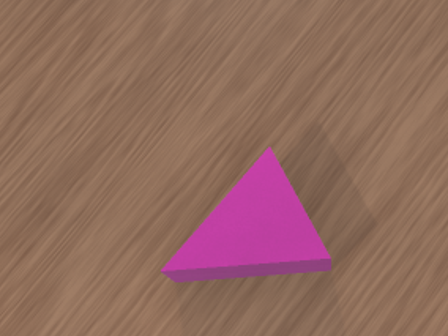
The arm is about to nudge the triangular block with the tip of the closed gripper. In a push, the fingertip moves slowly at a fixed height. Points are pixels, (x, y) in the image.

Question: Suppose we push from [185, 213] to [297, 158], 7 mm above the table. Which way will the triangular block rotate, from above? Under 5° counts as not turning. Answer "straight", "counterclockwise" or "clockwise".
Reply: clockwise
